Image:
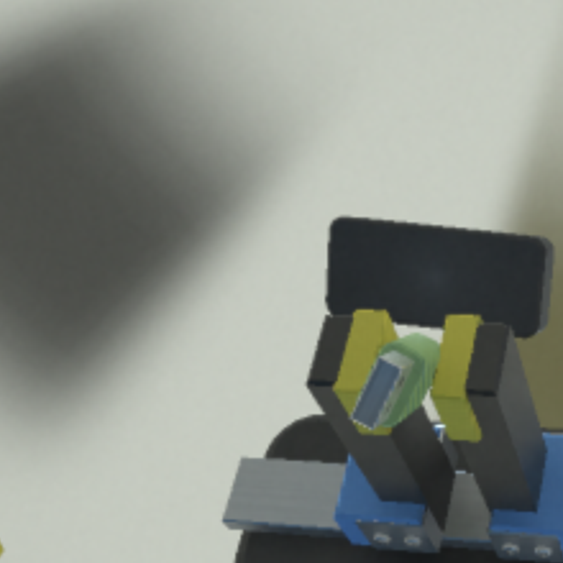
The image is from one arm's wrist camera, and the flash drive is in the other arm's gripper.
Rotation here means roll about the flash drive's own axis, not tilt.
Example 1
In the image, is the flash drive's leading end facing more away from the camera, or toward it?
toward
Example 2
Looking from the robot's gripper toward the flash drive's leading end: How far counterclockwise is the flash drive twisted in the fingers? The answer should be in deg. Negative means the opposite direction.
25
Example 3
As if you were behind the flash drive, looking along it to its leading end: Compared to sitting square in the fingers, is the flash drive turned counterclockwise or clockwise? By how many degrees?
counterclockwise, 25°
